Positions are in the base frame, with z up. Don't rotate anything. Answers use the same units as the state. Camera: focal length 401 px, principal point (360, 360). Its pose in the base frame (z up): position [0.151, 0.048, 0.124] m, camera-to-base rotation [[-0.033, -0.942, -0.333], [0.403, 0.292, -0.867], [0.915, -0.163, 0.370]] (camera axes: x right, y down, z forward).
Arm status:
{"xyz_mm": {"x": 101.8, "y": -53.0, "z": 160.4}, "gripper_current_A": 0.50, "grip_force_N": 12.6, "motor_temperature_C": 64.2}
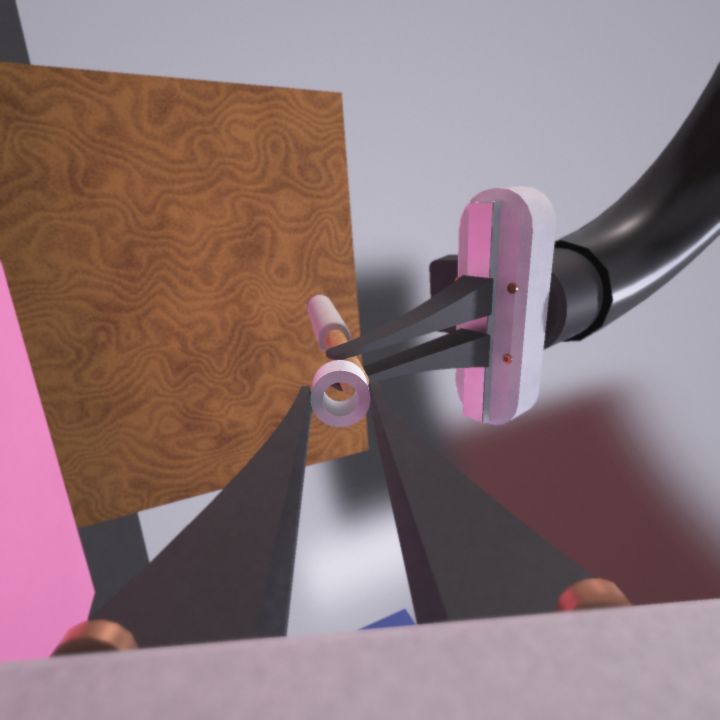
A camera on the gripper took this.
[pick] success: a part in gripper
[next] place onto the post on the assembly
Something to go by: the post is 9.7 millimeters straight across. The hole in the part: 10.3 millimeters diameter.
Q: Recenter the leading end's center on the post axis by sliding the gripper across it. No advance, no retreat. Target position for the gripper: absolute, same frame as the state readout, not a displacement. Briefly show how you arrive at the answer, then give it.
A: Now at {"x": 101.8, "y": -53.0, "z": 160.4}
Move by {"x": -3.1, "y": 1.4, "z": 6.1}
x: 101.8 - 3.1 = 98.7
y: -53.0 + 1.4 = -51.6
z: 160.4 + 6.1 = 166.5
Answer: {"x": 98.7, "y": -51.6, "z": 166.5}
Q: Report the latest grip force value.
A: 12.6 N
